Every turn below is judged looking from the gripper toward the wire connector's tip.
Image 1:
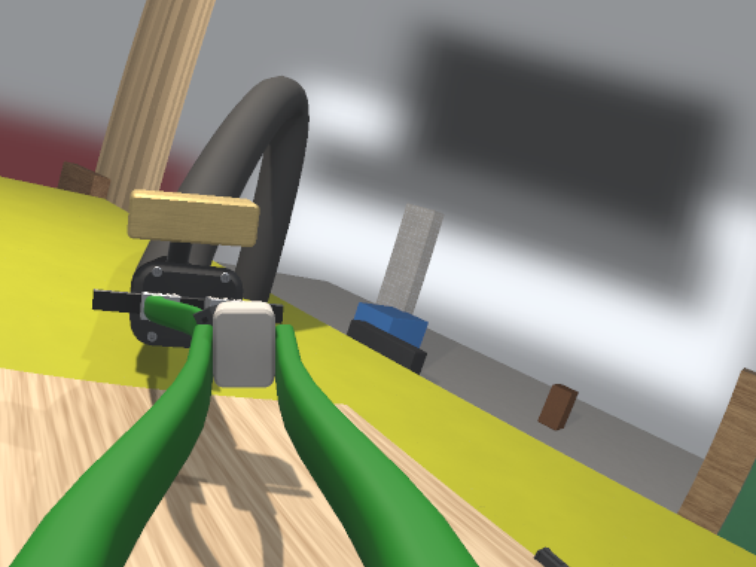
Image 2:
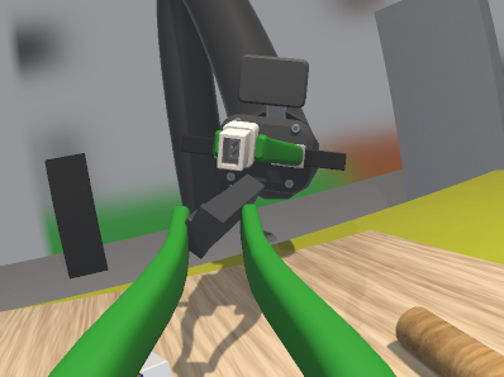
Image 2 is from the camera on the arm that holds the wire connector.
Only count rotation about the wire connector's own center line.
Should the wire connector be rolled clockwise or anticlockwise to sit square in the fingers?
Anticlockwise
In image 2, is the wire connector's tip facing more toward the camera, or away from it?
Away
